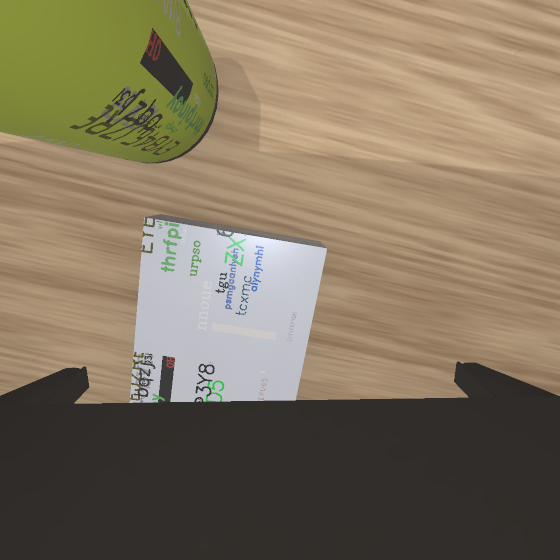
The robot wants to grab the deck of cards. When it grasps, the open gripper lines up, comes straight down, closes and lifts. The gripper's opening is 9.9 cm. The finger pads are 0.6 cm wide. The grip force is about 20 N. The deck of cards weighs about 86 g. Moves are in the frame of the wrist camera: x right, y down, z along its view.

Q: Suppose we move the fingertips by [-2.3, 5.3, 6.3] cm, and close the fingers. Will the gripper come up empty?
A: Yes
